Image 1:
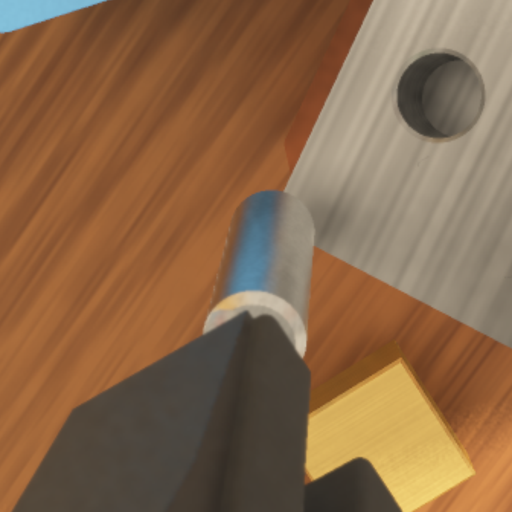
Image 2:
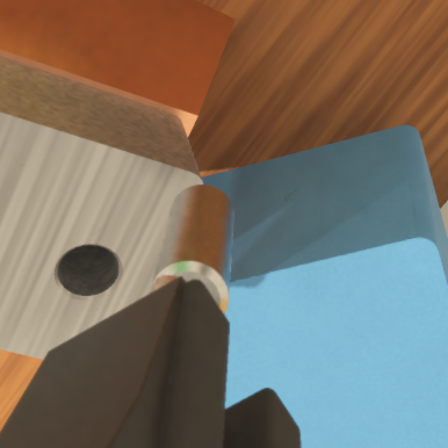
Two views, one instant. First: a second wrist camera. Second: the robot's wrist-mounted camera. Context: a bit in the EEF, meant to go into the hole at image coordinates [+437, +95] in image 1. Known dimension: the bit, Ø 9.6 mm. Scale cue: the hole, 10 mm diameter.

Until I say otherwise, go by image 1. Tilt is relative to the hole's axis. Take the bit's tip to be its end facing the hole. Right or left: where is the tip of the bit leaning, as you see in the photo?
left
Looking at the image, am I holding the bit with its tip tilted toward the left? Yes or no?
Yes
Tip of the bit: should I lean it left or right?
Right.
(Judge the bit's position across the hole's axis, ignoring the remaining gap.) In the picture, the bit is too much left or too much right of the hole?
Too much left
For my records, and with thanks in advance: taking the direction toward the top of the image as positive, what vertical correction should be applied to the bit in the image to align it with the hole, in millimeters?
+15.1 mm
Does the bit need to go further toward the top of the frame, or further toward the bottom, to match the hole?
Further toward the top
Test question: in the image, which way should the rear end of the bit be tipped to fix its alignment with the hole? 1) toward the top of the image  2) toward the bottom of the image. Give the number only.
1
